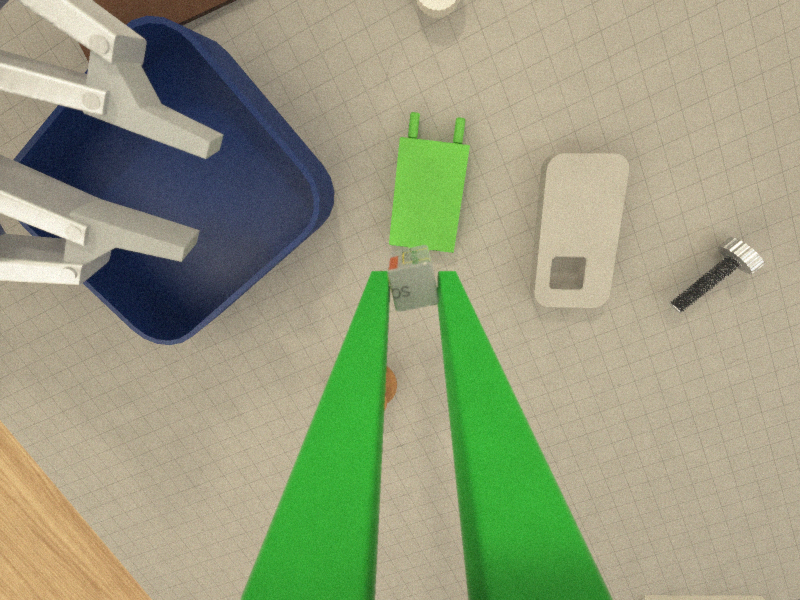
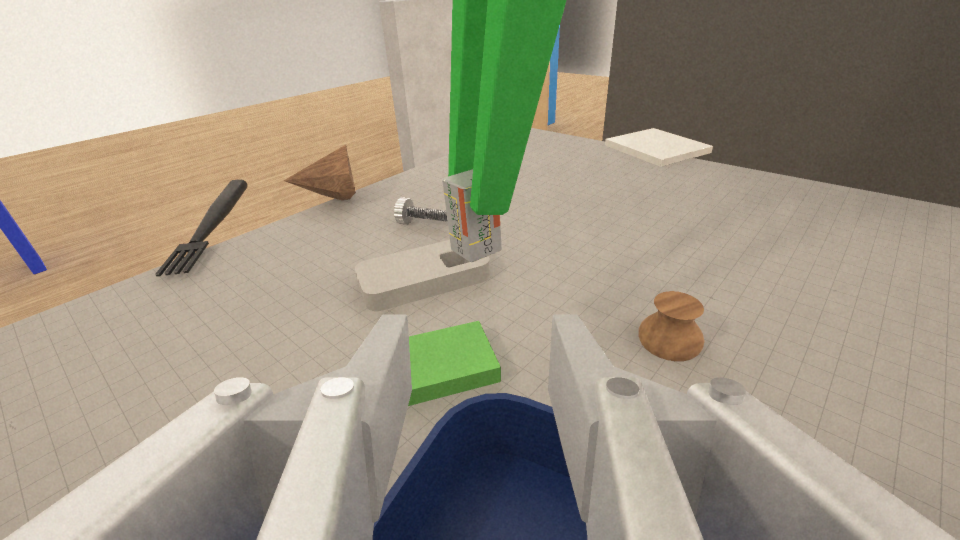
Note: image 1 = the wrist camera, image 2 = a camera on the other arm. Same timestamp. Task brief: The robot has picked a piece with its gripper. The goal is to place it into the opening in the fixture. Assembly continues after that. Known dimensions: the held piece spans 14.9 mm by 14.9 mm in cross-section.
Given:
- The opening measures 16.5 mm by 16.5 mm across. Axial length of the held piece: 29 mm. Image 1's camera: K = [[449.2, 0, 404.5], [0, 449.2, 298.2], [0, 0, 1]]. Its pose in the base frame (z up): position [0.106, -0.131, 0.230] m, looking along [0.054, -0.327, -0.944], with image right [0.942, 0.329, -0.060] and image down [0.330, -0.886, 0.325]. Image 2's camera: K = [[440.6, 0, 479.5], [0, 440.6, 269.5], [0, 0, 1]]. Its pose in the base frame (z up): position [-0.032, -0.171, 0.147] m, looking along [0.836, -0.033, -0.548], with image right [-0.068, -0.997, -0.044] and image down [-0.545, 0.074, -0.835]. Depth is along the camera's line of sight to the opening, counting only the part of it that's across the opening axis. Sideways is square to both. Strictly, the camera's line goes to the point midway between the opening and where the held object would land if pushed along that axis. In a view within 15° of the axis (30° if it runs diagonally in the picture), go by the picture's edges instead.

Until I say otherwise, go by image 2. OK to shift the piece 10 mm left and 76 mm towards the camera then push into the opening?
No. That move goes the wrong way. Tilt the piece's rear end 3° towards the camera, pivoting on its tip. Roll it 12° clockwise, as seen from its rear end. Move the piece 10 mm left and 76 mm away from the camera. Then guide it straight in.
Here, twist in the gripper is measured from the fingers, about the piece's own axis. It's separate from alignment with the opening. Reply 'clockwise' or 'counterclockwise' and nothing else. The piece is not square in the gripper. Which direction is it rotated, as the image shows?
counterclockwise
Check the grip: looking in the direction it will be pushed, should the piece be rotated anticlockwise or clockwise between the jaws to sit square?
It should be rotated clockwise between the jaws.
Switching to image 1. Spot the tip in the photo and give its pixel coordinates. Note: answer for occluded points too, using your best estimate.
[412, 266]
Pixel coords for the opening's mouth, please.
[567, 273]
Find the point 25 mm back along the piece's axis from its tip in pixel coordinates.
[413, 284]
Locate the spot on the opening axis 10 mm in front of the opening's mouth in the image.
[573, 279]
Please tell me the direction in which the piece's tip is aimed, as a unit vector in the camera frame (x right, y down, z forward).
[0.00, -0.31, 0.95]
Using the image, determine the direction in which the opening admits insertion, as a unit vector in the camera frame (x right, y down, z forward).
[0.06, -0.33, 0.94]
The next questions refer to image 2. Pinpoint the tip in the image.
[476, 250]
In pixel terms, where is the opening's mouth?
[455, 257]
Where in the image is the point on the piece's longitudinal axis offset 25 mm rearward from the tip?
[470, 188]
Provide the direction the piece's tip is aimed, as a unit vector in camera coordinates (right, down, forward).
[0.08, 0.86, 0.50]
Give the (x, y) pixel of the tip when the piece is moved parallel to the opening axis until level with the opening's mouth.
[481, 344]
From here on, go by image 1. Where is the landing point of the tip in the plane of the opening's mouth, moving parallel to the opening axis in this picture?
[416, 240]
